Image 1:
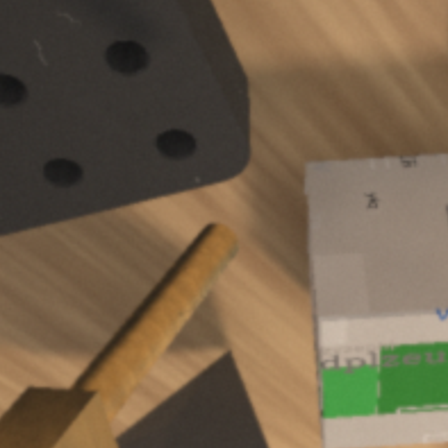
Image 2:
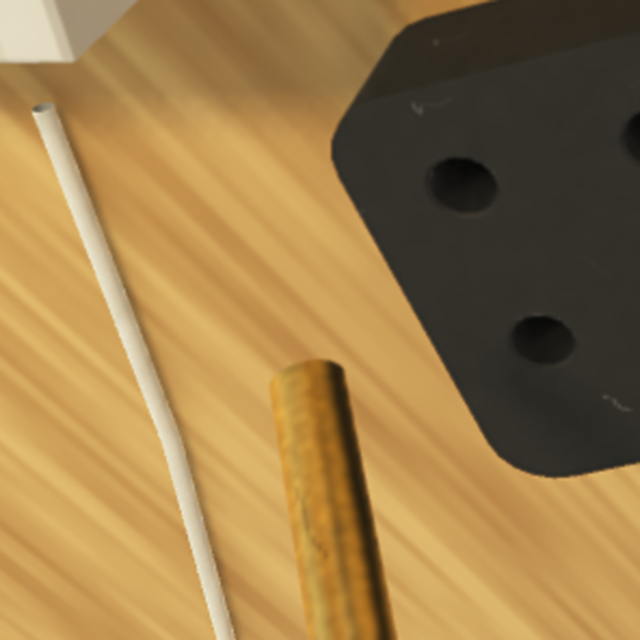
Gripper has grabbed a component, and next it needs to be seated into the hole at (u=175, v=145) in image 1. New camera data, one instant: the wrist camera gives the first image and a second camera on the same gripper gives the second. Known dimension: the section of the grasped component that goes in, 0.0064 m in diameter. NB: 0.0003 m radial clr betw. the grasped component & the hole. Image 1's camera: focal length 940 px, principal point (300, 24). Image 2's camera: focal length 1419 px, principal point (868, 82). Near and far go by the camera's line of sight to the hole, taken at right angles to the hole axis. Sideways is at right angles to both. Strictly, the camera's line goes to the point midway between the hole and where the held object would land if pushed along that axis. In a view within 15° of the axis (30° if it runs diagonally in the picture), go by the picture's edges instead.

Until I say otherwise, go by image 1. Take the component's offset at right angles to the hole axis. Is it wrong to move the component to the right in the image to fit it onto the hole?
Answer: Yes
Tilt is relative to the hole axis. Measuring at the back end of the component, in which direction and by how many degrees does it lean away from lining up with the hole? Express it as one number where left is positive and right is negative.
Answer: +25°
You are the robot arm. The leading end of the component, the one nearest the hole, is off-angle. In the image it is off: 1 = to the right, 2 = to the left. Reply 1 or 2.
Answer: 1
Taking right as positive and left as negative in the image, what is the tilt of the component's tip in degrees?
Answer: 25°
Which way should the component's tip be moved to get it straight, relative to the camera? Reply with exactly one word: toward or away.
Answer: toward
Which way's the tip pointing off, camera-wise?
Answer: Away from the camera.
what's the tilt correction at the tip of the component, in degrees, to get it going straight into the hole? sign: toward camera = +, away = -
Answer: +17°
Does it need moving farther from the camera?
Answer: Yes.
